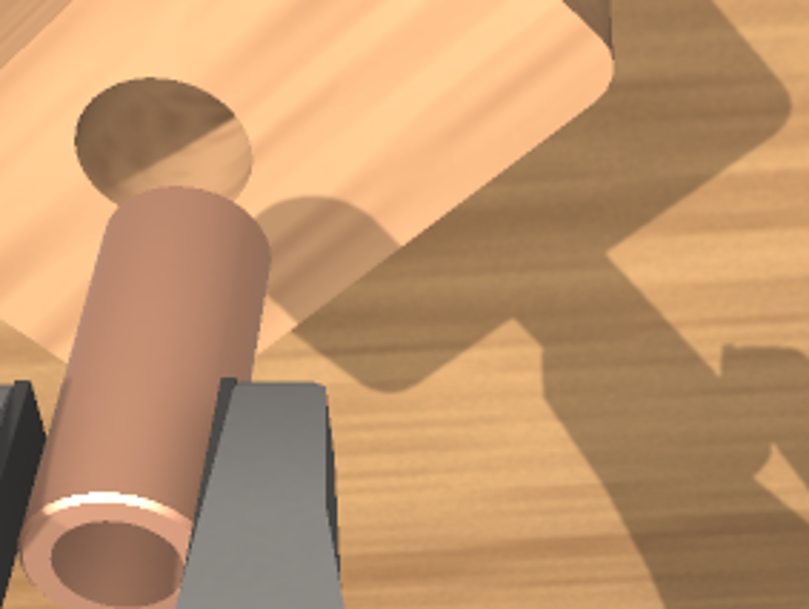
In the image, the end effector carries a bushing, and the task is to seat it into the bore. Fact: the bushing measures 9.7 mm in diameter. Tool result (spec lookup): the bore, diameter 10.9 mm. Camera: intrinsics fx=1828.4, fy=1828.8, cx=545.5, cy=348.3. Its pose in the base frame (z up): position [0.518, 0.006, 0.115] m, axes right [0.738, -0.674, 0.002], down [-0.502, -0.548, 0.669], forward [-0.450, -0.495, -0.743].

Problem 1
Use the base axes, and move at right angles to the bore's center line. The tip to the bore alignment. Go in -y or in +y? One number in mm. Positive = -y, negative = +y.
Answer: -2.0
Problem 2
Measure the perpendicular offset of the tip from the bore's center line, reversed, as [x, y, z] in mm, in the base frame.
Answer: [-2.0, 2.0, 0.0]
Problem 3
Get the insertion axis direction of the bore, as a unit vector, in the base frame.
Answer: [0.00, 0.00, -1.00]
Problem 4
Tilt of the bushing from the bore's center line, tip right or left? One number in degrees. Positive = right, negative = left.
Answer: 0
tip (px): (187, 252)
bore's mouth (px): (164, 151)
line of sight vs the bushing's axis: 41°
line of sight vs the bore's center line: 37°
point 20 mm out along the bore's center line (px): (107, 370)
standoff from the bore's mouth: 9.7 mm
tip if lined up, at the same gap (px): (138, 250)
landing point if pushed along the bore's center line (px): (209, 153)
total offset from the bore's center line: 2.8 mm
